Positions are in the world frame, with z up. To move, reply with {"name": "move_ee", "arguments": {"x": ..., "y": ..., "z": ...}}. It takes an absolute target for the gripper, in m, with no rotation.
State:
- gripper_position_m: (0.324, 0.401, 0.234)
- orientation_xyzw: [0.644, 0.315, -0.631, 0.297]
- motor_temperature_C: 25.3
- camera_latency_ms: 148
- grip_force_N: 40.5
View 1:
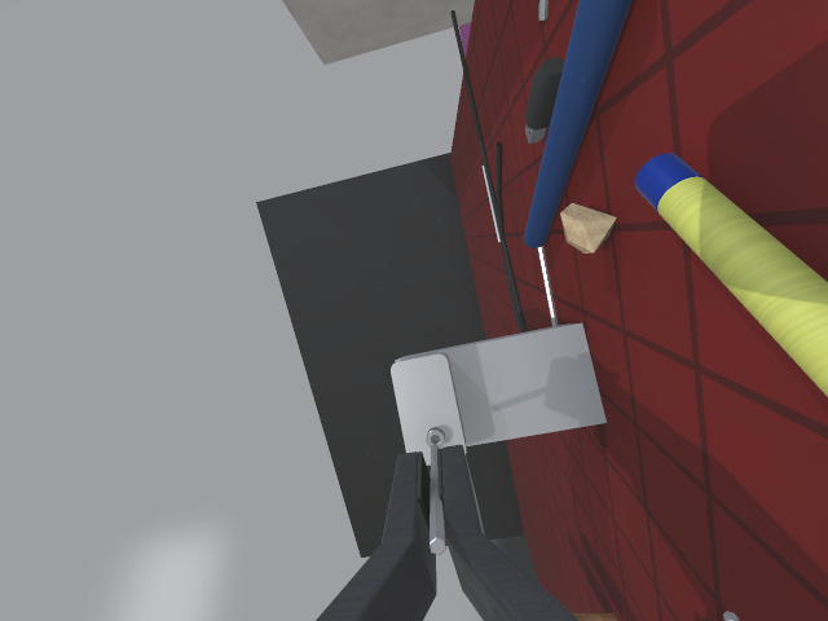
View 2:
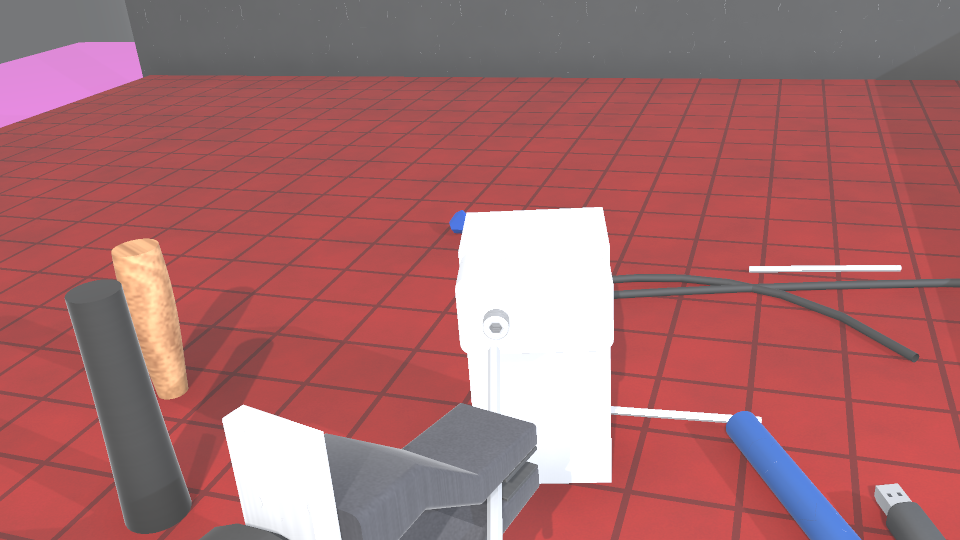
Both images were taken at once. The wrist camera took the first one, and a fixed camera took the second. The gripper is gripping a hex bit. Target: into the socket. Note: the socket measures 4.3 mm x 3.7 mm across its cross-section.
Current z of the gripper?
0.234 m
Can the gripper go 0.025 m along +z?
{"name": "move_ee", "arguments": {"x": 0.324, "y": 0.401, "z": 0.259}}
